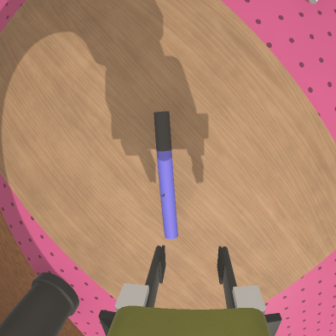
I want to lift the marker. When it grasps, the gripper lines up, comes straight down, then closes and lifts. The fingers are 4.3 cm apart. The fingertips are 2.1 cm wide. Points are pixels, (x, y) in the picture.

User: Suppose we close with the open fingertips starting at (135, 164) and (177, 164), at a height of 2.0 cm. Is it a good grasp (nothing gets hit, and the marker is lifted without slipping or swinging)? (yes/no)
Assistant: no
